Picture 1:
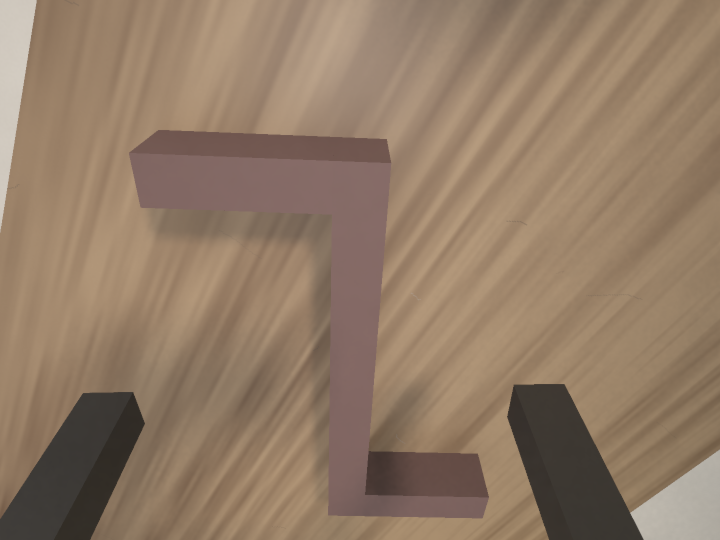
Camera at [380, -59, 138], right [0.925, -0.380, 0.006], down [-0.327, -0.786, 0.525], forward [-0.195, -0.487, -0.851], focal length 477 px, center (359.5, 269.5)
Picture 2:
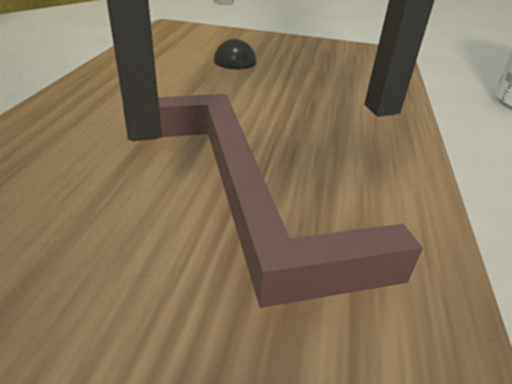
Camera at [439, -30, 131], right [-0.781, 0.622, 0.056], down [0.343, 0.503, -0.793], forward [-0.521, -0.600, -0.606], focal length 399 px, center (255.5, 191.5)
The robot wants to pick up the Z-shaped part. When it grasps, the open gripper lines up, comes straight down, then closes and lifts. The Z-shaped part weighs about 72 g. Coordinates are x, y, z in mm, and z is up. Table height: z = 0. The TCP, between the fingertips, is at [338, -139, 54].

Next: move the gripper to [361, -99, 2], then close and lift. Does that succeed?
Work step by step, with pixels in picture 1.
Open fingertips: [194, 158] and [506, 151]
Their height above the table: 2 mm
Way in: a finger hits the Z-shaped part at [170, 195].
Answer: No.

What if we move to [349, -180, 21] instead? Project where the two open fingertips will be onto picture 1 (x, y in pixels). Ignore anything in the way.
[278, 399] and [542, 394]

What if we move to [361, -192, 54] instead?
[317, 498] and [627, 493]

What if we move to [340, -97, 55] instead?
[22, 269] and [470, 260]

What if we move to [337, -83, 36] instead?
[18, 179] and [426, 170]

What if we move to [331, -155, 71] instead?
[130, 511] and [514, 504]

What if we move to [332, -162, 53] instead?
[175, 460] and [504, 454]

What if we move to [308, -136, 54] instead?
[38, 428] and [390, 422]
